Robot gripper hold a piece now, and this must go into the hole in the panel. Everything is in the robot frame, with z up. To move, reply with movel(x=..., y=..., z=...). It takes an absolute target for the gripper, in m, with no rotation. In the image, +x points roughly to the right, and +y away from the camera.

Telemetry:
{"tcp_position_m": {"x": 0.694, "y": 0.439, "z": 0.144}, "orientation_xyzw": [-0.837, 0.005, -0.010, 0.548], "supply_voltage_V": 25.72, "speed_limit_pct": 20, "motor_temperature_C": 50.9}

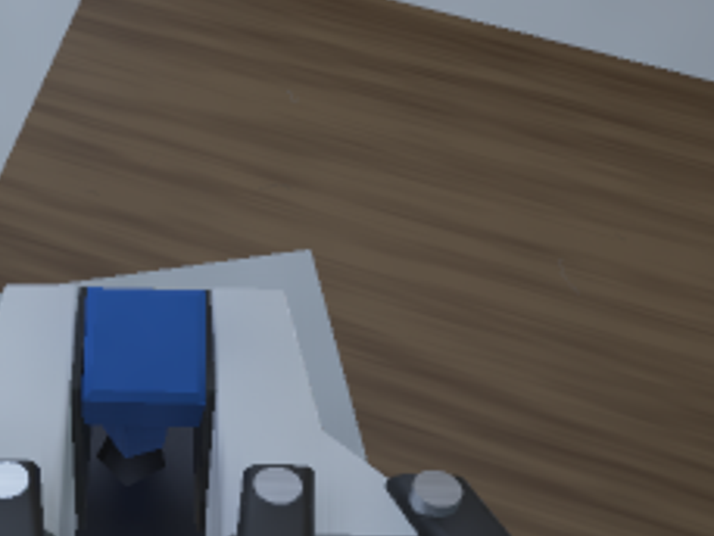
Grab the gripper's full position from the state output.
{"x": 0.694, "y": 0.439, "z": 0.144}

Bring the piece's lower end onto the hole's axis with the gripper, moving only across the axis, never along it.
movel(x=0.694, y=0.438, z=0.144)

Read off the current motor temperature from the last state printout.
50.9 C
